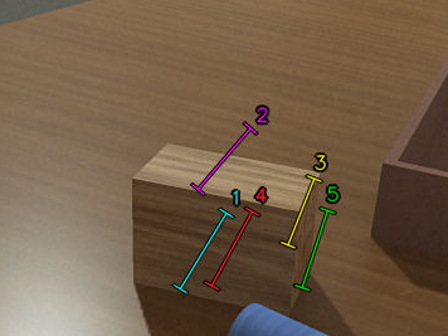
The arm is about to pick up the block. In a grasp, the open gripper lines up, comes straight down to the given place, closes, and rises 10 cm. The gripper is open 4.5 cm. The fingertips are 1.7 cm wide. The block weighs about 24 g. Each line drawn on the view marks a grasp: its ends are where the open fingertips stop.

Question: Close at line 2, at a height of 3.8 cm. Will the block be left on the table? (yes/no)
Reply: yes
